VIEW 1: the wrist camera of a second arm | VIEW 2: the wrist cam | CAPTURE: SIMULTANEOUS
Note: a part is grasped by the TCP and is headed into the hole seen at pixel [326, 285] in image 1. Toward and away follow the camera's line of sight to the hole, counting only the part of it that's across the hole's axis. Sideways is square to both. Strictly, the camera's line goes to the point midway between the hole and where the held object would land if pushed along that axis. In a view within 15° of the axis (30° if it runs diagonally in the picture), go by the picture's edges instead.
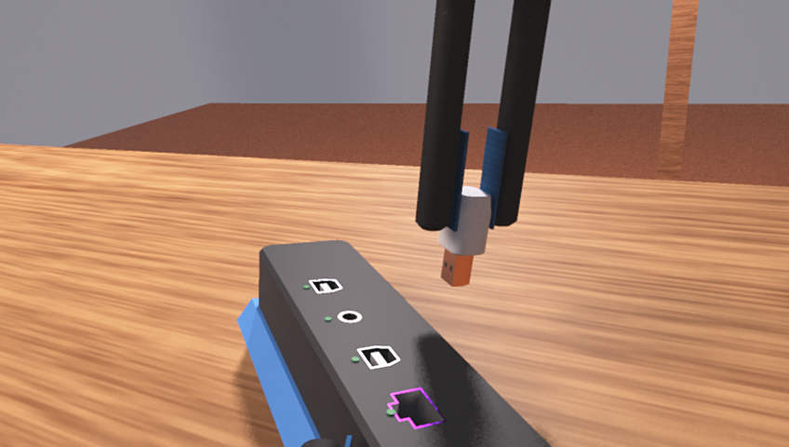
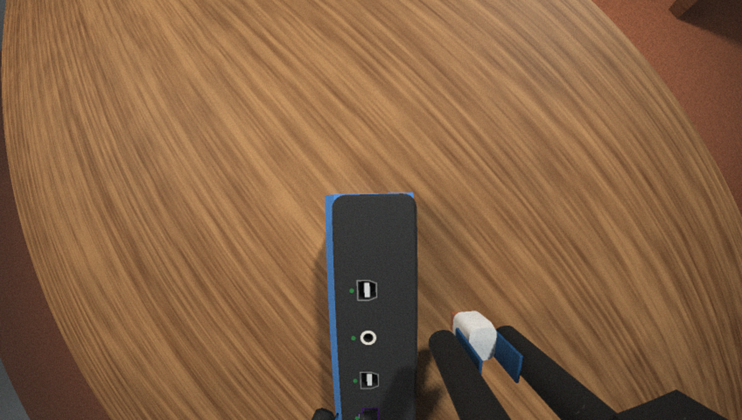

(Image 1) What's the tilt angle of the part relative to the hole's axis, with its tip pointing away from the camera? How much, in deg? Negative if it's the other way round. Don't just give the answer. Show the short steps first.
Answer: If it were straight, the part would be seen about 67° from end-on
It's seen about 69° from end-on
Its rear end leans 69 - 67 = 2° farther from the camera, so its tip points closer to the camera
=> -2
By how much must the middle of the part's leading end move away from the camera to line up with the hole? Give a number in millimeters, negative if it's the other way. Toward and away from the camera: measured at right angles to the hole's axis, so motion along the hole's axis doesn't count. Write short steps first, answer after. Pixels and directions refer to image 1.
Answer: Image 1: tip at (455, 281), hole at (326, 285)
Image 2: tip at (458, 319), hole at (367, 290)
Let g be the gap along the axis, d the offset away from image 1's camera, and s the offset to the right in image 1
s ≈ 42.7 mm
In image 1 it looks 2.7 mm out along the axis: 0.91 g + 0.42 d - 0.05 s = 2.7
In image 2 it looks 12.2 mm out along the axis: 0.24 g - 0.9 d + 0.36 s = 12.2
Solving: g = 3.3 mm, d = 4.4 mm
=> -4.4
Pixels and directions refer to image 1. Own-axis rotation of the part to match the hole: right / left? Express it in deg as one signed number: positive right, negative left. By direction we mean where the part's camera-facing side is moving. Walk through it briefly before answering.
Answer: Across its tip, its midline runs from (446, 282) to (465, 281)
Matched to the hole, that would run from (446, 282) to (464, 281)
So it's rolled about 1° left
=> 1
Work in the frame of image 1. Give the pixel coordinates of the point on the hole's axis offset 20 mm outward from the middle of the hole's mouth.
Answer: (329, 228)
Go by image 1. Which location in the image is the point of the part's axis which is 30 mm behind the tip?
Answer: (468, 195)
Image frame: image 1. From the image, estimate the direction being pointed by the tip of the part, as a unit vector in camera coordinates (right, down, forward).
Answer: [-0.11, 0.95, 0.28]
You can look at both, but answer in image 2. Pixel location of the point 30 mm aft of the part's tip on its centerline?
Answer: (481, 343)
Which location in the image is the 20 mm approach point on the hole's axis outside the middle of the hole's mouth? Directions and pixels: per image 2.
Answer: (366, 302)
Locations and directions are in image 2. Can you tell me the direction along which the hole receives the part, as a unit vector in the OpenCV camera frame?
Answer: [0.00, 0.00, 1.00]
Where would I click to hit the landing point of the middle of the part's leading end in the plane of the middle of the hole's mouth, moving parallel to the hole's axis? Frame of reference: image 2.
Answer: (456, 317)
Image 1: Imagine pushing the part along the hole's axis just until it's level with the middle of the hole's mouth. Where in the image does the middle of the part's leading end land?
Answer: (454, 290)
